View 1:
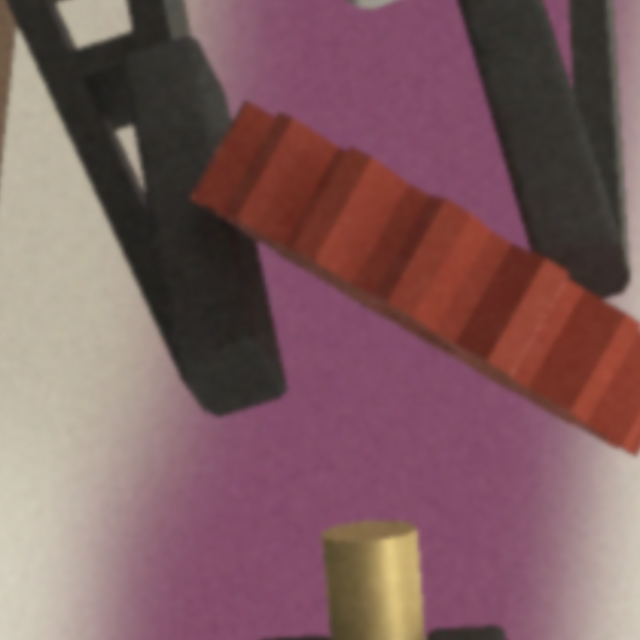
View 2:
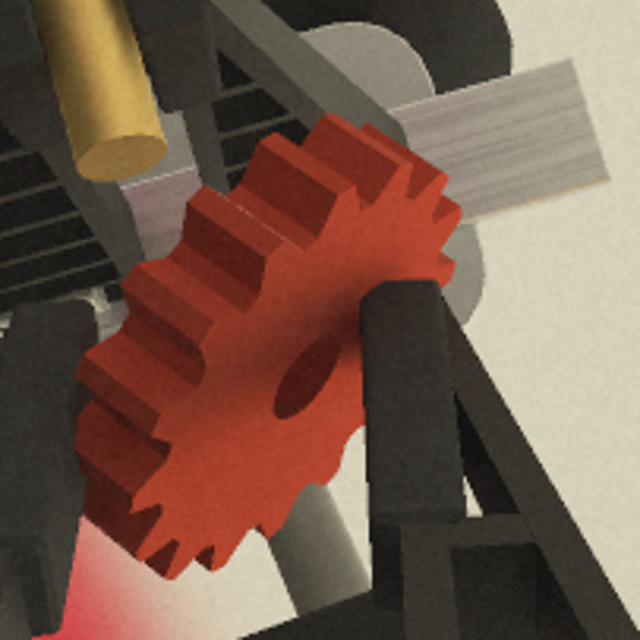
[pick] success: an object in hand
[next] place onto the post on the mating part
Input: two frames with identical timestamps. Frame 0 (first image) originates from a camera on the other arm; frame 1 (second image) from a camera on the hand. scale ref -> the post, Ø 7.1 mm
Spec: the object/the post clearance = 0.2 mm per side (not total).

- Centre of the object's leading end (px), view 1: [416, 329]
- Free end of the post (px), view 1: [369, 530]
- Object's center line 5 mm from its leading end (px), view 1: [451, 268]
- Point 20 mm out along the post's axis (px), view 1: [347, 258]
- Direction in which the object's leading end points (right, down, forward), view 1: [-0.50, 0.86, 0.06]
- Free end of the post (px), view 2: [122, 158]
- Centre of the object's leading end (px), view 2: [235, 324]
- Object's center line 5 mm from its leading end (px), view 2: [284, 360]
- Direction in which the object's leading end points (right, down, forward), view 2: [-0.76, -0.52, 0.38]
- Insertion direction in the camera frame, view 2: [-0.29, -0.89, 0.36]
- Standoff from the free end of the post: 14.8 mm
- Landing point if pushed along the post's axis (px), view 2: [185, 153]
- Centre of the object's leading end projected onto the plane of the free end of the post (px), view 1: [430, 533]

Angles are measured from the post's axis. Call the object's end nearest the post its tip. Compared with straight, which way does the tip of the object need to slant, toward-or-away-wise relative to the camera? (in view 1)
Away from the camera

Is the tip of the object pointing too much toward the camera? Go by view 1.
Yes

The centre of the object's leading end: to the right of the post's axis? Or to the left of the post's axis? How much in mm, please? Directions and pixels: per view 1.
4.5 mm right

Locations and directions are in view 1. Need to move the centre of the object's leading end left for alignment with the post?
Yes

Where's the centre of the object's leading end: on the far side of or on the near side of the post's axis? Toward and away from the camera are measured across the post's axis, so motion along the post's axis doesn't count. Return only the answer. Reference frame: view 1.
Near side

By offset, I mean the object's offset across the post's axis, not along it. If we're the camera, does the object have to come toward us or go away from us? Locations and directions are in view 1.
away from us

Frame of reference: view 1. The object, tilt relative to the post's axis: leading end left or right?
Left

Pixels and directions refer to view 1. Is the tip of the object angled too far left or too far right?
Too far left

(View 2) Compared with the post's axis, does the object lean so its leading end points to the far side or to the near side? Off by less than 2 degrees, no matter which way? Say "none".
Far side
